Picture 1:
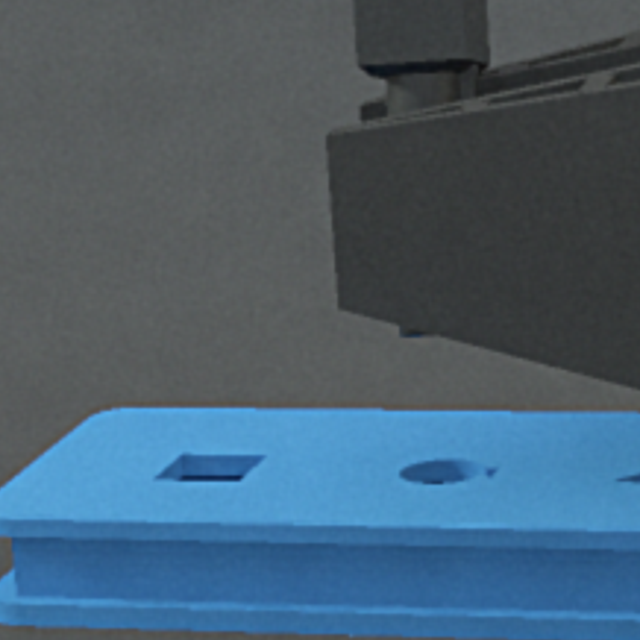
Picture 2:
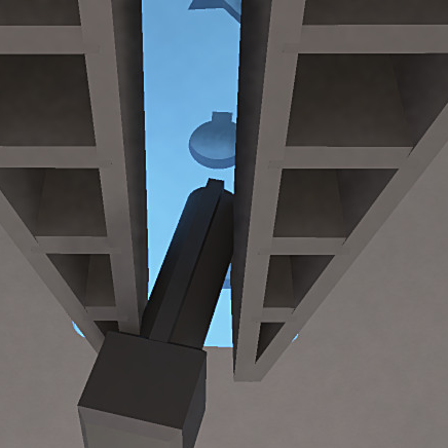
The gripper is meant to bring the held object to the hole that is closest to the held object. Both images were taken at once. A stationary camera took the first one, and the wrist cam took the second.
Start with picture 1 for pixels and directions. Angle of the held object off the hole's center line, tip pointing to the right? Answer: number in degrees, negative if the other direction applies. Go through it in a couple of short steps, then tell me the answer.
Tip at [438, 335]
30 mm back along its center line: [421, 12]
If it were straight, that would be at [417, 16]
The difference has a component of 4.0 px to the right
At about 10.89 px/mm, that's 4.0 / 10.89 = 0.4 mm
Its tail end leans asin(0.4 / 30) = 1° that way, so its tip points to the left
Final answer: -1
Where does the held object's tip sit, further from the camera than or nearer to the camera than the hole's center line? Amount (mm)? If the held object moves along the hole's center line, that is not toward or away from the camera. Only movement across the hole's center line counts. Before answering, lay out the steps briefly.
Picture 1: tip at [438, 335], hole at [442, 471]
Picture 2: tip at [216, 208], hole at [219, 145]
Let g be the gap along the axis, d the offset away from picture 1's camera, and s the offset to the right in picture 1
s ≈ 0.6 mm
In picture 1 it looks 12.6 mm out along the axis: 0.96 g + 0.28 d = 12.6
In picture 2 it looks -0.6 mm across the axis (right is positive): -0.98 d - 0.18 s = -0.6
Solving: g = 13.0 mm, d = 0.5 mm
Final answer: 0.5 mm further
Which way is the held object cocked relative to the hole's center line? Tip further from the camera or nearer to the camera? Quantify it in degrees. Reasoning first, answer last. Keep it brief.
If it were straight, the held object would be seen about 76° from end-on
It's seen about 91° from end-on
Its tail end leans 91 - 76 = 15° further from the camera, so its tip points nearer to the camera
Final answer: 15 degrees nearer
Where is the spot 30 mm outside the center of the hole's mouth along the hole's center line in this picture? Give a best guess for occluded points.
[421, 157]
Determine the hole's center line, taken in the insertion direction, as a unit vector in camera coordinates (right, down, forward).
[0.07, 0.97, 0.25]
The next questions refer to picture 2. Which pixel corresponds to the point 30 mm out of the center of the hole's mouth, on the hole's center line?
[224, 315]
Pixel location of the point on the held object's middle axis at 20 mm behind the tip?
[171, 333]
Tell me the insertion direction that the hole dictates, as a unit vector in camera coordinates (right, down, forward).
[0.03, -0.74, 0.67]
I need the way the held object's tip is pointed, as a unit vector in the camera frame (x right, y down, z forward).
[0.28, -0.75, 0.61]
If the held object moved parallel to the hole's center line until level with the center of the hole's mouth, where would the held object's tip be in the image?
[214, 142]
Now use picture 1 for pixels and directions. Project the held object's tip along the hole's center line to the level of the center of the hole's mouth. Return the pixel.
[447, 469]
